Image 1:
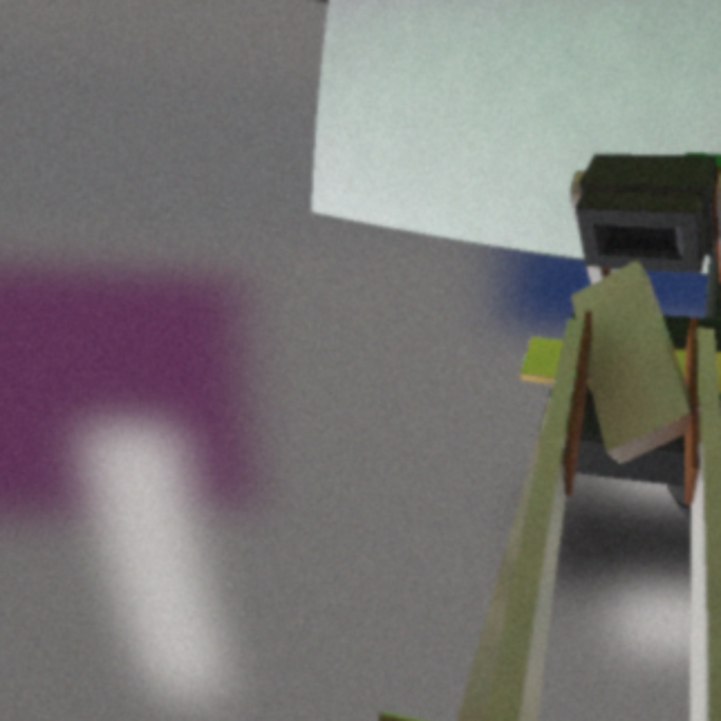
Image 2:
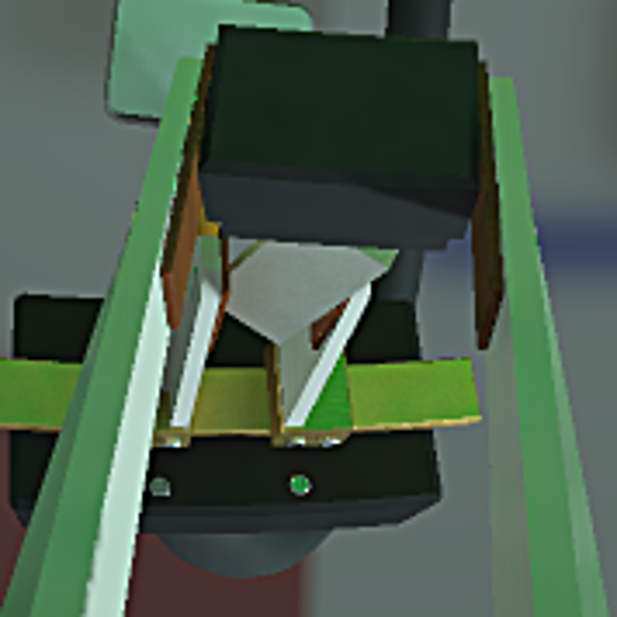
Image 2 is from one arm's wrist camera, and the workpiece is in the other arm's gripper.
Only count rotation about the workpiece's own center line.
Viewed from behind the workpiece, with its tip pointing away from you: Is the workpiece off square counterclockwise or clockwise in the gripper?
Counterclockwise
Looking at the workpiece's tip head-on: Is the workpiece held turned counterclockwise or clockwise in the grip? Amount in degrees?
Clockwise, 31°
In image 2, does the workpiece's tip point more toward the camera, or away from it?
Toward
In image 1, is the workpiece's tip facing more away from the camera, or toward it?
Away
